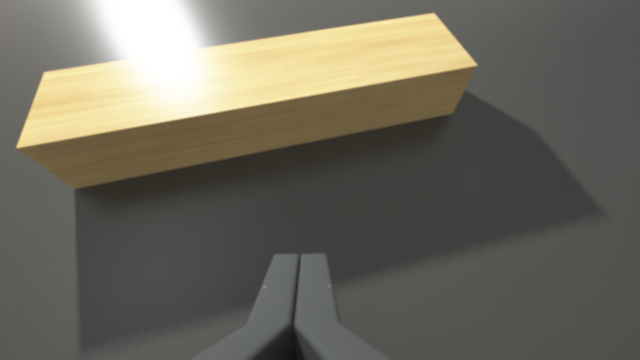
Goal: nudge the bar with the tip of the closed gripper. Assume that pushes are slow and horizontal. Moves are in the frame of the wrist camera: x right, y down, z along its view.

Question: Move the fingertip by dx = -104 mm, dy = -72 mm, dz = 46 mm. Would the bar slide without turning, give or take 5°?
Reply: No
